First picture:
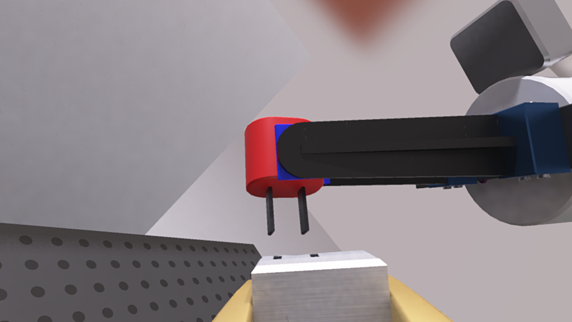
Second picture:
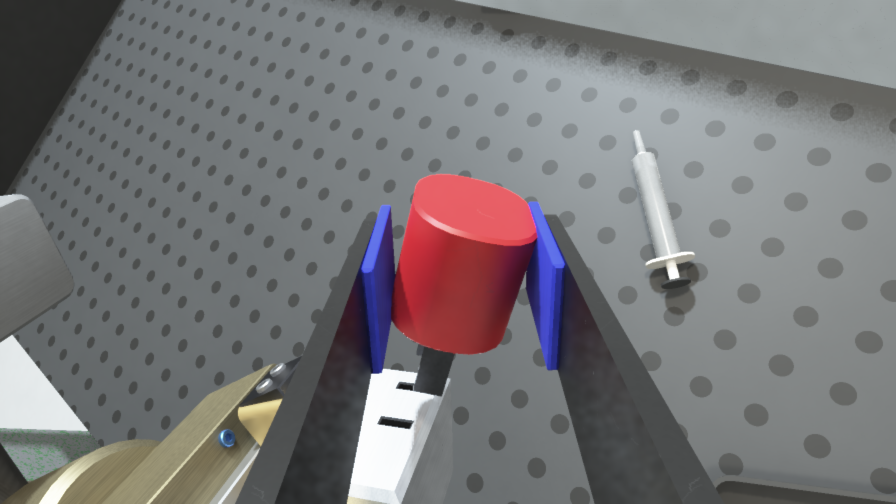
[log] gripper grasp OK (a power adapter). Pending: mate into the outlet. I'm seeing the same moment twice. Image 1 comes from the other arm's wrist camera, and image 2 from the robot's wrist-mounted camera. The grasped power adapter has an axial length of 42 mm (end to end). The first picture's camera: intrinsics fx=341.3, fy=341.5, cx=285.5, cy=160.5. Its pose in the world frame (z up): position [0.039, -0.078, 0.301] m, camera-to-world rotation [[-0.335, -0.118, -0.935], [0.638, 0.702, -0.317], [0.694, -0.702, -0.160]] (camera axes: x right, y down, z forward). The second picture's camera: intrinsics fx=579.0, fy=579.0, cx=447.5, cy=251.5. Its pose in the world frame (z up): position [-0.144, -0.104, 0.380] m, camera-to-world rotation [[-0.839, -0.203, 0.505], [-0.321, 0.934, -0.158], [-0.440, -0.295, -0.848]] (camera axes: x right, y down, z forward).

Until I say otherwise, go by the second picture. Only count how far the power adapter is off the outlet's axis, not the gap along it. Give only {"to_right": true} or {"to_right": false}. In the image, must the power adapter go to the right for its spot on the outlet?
{"to_right": false}
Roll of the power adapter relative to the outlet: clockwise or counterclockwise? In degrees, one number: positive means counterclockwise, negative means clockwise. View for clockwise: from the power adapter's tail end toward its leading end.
14
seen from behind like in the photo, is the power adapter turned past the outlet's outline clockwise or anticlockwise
anticlockwise
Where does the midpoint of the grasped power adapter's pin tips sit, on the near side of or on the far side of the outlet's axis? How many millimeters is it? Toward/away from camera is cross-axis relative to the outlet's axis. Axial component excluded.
0 mm
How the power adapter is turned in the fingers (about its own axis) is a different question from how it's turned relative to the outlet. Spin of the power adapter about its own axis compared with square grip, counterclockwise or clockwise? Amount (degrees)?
0°
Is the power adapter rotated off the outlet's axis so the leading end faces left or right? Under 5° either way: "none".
Left
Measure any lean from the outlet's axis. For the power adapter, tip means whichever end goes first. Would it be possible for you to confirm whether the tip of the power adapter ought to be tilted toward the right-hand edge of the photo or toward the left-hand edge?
It ought to be tilted toward the right-hand edge.
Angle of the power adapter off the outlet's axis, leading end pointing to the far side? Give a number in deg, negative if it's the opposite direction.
4
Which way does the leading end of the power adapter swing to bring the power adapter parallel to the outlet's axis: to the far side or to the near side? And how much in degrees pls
Near side, 4°
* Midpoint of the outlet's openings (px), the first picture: (295, 256)
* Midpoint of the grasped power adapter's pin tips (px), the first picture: (288, 233)
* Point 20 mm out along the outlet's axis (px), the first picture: (292, 198)
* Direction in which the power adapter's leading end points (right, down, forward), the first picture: [0.07, 0.91, -0.40]
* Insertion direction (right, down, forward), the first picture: [0.06, 0.99, -0.15]
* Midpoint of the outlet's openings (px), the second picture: (404, 404)
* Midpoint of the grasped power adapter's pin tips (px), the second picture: (428, 373)
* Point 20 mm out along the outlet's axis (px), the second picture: (398, 329)
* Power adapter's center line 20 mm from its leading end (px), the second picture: (449, 299)
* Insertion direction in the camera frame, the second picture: [0.03, 0.91, 0.41]
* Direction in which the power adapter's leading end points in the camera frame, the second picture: [-0.23, 0.87, 0.44]
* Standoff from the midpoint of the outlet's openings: 8 mm
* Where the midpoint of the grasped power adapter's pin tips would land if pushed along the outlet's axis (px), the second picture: (429, 401)
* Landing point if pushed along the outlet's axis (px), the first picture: (289, 254)
